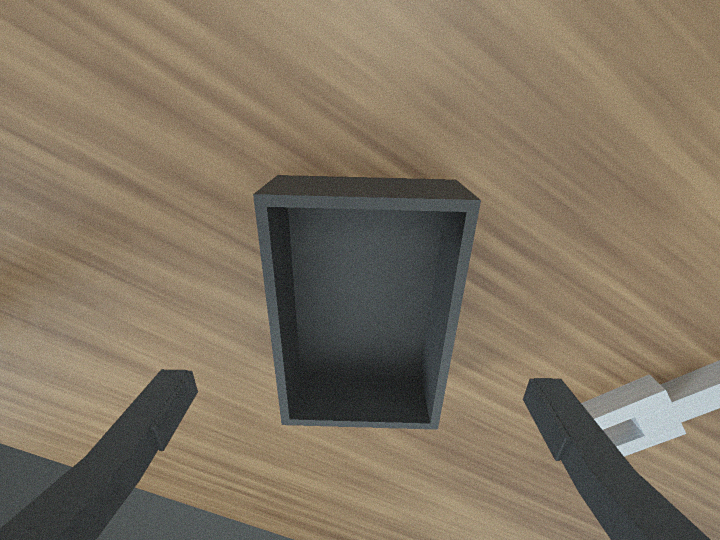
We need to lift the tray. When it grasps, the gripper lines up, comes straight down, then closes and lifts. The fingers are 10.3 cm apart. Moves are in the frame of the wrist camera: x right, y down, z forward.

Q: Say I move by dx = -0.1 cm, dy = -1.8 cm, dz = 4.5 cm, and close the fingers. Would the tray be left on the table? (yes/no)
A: no

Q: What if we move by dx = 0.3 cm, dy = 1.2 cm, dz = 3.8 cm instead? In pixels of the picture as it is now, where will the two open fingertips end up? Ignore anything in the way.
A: [246, 379] and [488, 384]

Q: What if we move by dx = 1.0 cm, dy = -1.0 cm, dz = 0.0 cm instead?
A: [226, 350] and [556, 357]
